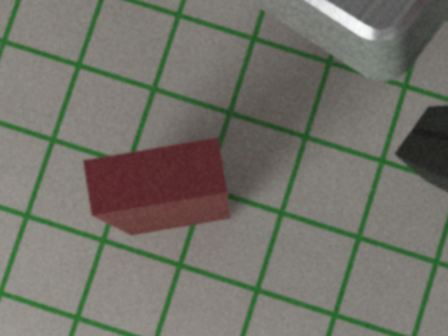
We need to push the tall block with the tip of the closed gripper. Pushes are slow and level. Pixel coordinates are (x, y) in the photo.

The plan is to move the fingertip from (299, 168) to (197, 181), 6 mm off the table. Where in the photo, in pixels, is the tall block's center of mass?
(168, 193)

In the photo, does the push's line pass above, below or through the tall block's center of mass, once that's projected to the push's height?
Above it

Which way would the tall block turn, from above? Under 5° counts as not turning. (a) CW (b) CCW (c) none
b
